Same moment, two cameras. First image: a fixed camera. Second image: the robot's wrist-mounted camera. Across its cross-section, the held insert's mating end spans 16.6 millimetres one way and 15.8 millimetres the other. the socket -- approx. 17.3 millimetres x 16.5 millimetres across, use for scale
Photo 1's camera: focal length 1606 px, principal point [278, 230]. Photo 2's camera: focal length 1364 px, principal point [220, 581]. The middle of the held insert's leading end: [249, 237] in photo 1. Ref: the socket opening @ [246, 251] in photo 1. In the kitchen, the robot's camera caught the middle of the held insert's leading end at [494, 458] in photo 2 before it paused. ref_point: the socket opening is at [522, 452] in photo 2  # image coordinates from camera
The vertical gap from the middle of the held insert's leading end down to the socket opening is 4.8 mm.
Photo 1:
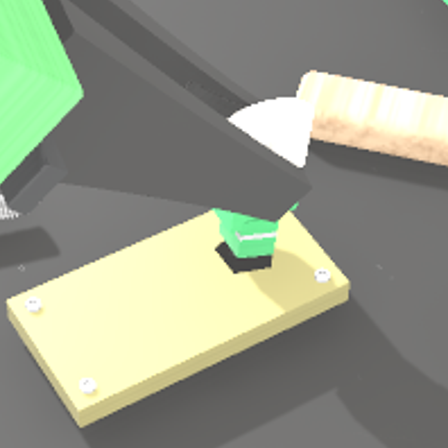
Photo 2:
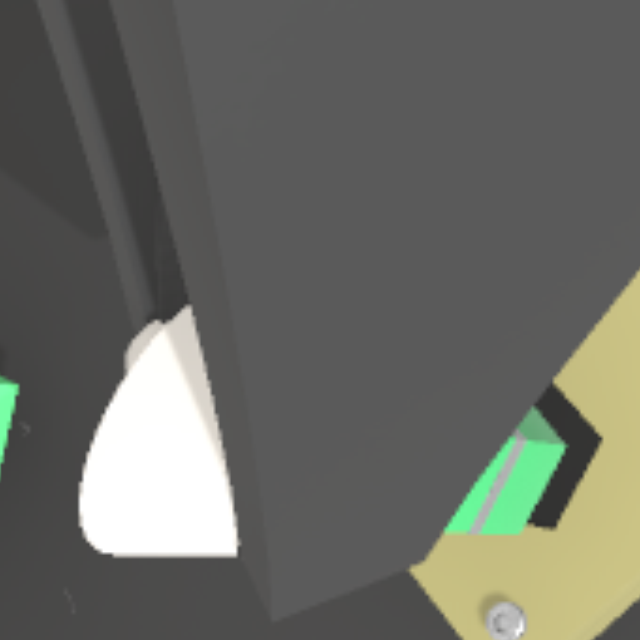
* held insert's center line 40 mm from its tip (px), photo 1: [264, 139]
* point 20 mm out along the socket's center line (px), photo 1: [248, 203]
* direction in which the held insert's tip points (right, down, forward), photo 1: [-0.11, 0.64, 0.76]
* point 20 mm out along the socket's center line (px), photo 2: [424, 440]
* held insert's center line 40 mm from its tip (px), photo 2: [231, 429]
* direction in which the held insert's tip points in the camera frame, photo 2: [0.69, -0.01, 0.73]
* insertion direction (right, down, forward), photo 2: [0.63, -0.02, 0.77]
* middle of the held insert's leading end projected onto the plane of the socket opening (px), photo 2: [516, 460]
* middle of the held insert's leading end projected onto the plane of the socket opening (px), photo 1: [249, 249]
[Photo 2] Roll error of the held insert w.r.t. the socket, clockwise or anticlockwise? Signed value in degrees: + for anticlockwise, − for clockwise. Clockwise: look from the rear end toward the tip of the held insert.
-1
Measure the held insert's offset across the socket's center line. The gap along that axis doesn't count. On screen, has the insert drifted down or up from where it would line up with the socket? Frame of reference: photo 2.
Down
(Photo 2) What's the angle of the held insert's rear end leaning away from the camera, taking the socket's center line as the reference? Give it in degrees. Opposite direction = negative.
+4
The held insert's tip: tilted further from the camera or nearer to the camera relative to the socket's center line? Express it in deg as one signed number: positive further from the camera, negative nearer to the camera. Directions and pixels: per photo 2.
-4
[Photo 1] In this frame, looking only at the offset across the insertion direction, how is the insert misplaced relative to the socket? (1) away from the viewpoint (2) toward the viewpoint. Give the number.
1
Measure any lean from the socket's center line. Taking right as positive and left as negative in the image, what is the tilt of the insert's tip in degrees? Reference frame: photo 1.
-4°
